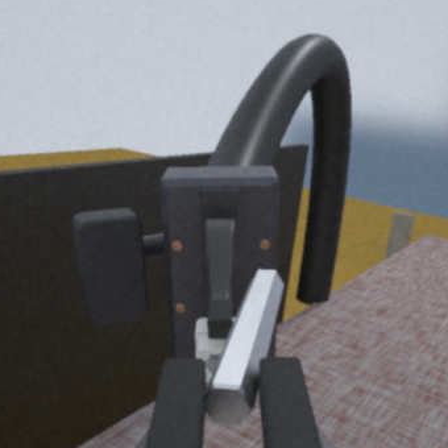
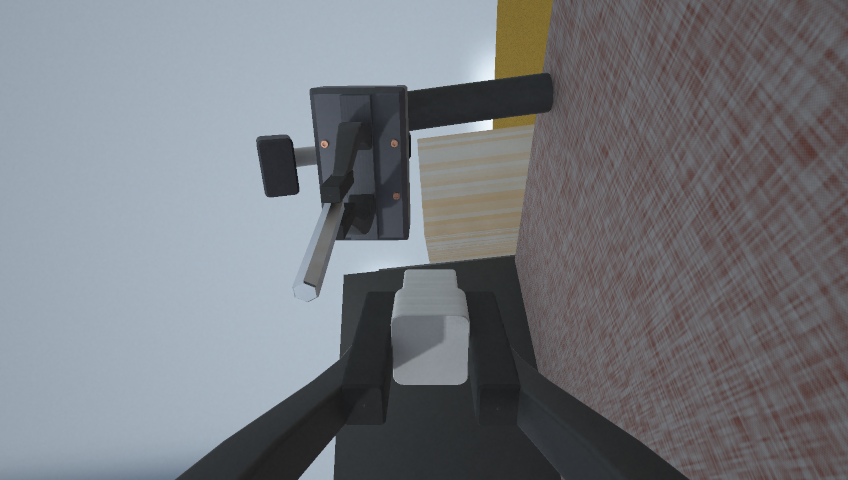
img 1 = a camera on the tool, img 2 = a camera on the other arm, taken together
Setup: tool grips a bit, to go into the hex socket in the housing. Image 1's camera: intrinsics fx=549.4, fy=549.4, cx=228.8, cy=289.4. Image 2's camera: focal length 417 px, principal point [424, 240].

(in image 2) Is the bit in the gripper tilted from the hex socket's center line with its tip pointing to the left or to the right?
right

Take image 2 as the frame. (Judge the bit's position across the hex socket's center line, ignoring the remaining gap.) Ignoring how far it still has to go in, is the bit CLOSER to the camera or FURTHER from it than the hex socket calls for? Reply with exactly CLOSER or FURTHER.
FURTHER

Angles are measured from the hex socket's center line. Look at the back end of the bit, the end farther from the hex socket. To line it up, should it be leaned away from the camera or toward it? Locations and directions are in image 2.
Away

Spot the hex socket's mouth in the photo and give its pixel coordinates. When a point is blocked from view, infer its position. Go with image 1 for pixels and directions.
[218, 366]

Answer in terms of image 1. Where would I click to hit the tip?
[267, 283]

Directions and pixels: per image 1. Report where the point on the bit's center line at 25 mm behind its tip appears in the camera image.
[256, 317]

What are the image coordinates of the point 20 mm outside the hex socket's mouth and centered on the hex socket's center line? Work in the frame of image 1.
[218, 396]

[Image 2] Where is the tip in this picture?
[305, 292]

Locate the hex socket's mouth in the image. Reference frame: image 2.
[430, 294]

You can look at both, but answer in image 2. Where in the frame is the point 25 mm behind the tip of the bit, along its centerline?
[319, 251]

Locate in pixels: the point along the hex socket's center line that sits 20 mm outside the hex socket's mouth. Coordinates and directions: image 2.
[430, 262]

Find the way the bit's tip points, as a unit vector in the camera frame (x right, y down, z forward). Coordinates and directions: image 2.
[0.02, 0.53, -0.85]

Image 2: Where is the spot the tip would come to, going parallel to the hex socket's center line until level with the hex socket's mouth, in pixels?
[277, 342]

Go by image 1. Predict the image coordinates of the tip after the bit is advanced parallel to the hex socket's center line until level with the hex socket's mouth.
[260, 252]
